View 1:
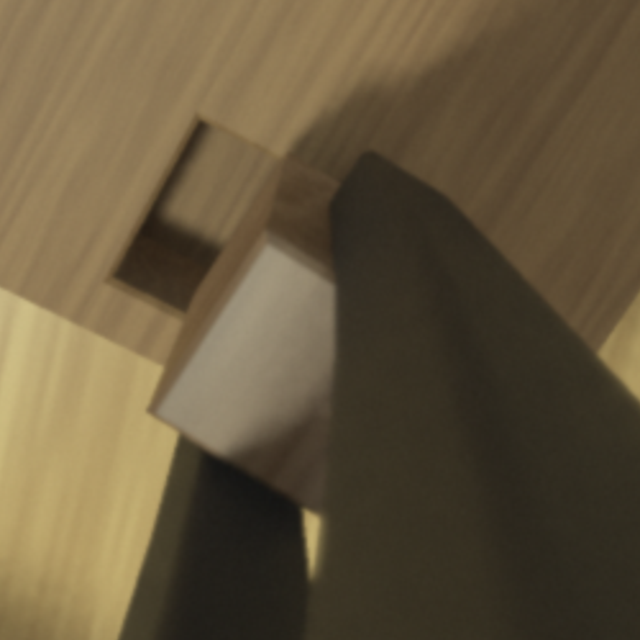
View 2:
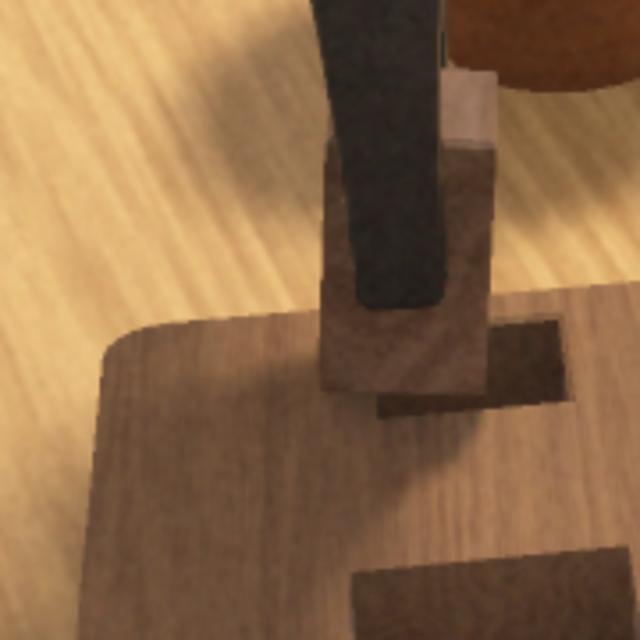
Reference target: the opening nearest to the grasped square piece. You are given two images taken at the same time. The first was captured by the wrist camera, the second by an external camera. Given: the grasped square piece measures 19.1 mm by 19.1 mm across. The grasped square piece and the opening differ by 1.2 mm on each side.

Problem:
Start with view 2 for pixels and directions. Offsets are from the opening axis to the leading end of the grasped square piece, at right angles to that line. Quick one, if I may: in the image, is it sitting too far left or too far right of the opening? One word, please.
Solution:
left

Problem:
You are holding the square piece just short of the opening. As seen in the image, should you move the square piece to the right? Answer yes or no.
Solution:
Yes

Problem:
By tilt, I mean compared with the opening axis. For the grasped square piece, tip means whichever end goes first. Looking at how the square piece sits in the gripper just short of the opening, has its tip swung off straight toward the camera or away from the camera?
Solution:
Its tip has swung 3° away from the camera.

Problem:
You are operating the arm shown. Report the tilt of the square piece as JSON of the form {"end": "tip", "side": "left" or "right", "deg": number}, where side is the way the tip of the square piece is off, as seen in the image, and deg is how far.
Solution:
{"end": "tip", "side": "left", "deg": 6}

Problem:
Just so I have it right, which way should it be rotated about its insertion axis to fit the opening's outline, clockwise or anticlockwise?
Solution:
Anticlockwise

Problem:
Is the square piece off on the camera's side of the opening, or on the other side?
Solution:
the camera's side

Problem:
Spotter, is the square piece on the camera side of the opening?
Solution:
Yes

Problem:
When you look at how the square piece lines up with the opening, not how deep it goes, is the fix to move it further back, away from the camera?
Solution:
Yes
